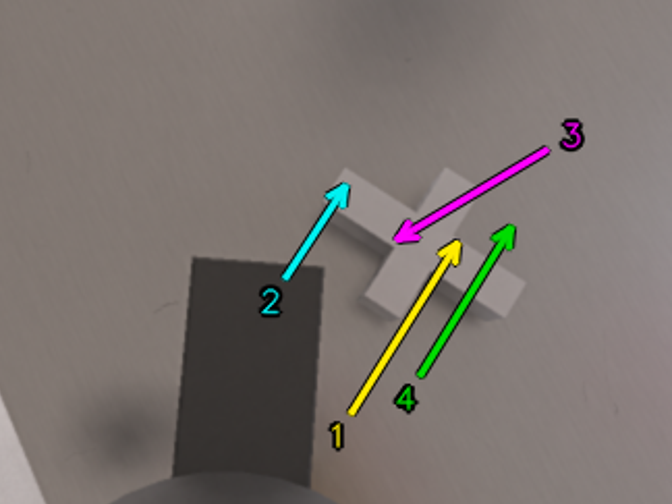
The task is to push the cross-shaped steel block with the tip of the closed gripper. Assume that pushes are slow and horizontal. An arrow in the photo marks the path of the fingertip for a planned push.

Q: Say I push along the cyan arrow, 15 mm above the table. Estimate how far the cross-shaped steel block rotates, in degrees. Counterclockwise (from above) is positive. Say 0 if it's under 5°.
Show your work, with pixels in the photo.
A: The push goes from [285, 277] to [344, 187].
In the photo, it goes mostly up.
The center of mass is at [417, 246].
The push's line passes left of the center of mass.
Pushing up, left of the center of mass, turns it clockwise.
Answer: -25
